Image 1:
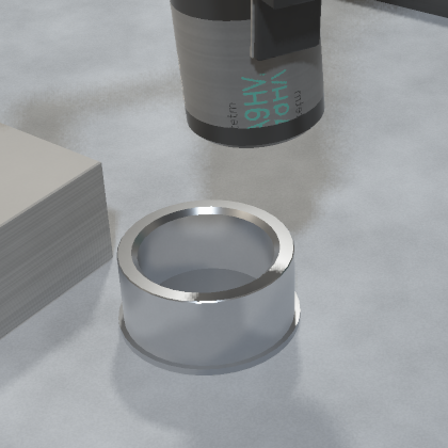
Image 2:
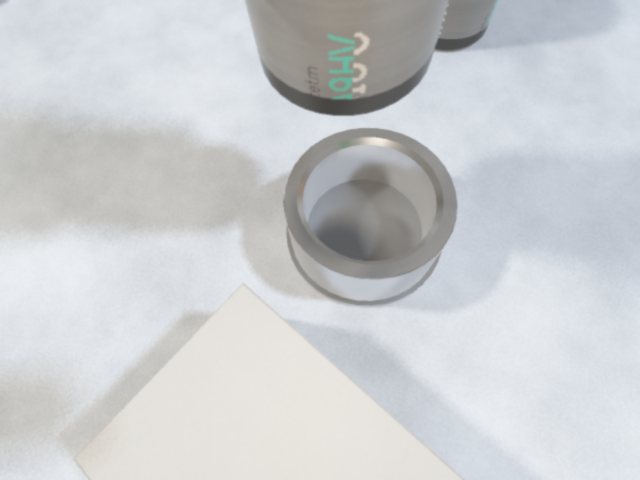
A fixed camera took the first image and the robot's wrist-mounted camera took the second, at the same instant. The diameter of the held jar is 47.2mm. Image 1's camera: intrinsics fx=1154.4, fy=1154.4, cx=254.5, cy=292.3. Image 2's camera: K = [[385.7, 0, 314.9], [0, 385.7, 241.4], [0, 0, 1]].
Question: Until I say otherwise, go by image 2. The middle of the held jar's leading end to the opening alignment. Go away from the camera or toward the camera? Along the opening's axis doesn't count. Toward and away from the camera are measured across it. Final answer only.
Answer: toward
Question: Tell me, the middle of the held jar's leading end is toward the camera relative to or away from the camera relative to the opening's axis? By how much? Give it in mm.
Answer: away, 19 mm
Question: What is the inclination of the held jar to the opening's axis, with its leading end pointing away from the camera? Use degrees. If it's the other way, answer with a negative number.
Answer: 4
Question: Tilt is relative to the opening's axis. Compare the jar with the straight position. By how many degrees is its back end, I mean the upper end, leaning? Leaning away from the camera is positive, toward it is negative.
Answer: -4°
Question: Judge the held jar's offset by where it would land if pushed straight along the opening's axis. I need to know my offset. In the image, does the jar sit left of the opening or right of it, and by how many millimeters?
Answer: Left of it, 12 mm
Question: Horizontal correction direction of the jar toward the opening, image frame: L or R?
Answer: R
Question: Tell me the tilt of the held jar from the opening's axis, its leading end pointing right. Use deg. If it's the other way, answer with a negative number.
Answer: 1
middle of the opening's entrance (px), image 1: [205, 247]
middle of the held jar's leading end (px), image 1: [256, 116]
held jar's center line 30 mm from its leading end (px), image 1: [247, 34]
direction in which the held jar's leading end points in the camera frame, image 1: [0.09, 0.80, 0.59]
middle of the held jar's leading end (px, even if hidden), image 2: [345, 50]
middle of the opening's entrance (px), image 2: [369, 196]
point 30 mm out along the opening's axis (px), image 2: [378, 145]
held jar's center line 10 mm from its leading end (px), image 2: [345, 18]
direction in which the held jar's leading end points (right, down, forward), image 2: [0.06, 0.34, 0.94]
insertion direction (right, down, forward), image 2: [0.04, 0.40, 0.92]
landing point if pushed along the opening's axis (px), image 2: [341, 151]
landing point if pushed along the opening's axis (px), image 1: [258, 228]
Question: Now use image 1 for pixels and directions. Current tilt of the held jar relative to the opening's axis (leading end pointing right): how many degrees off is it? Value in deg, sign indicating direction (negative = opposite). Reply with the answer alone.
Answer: 4
